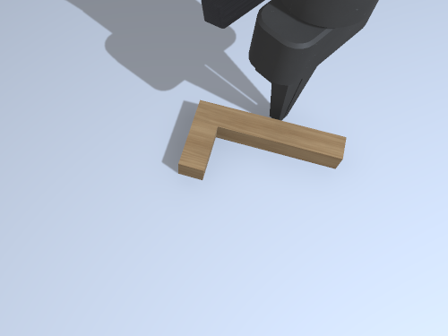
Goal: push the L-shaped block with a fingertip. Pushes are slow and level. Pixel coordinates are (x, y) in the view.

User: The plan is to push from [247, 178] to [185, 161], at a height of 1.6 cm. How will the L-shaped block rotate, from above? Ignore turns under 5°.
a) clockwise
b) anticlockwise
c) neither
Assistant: a
